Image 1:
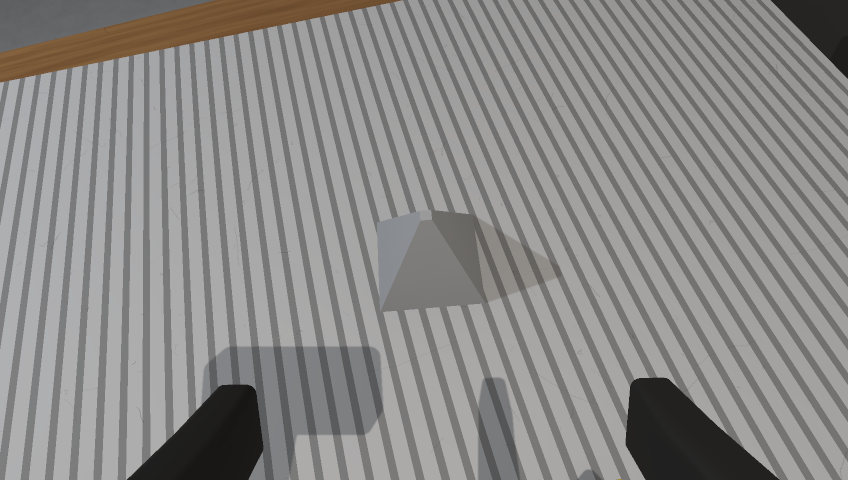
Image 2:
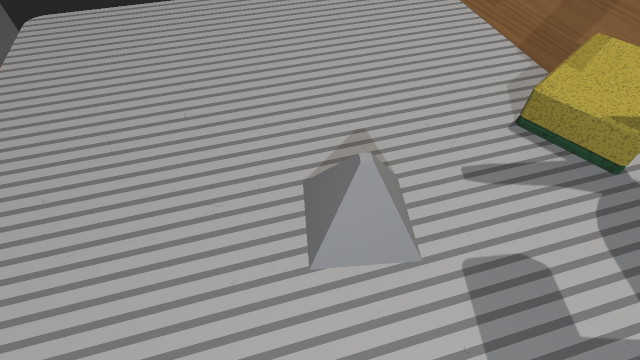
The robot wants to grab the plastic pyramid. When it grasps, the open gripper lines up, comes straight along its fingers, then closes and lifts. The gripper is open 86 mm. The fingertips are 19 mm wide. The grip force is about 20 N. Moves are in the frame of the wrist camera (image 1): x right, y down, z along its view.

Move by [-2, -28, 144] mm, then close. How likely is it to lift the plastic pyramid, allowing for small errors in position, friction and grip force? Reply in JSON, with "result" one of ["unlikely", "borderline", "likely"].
{"result": "borderline"}

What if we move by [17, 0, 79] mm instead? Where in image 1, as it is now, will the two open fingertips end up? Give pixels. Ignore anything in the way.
[368, 349] and [591, 345]

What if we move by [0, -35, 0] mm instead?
[260, 271] and [627, 263]
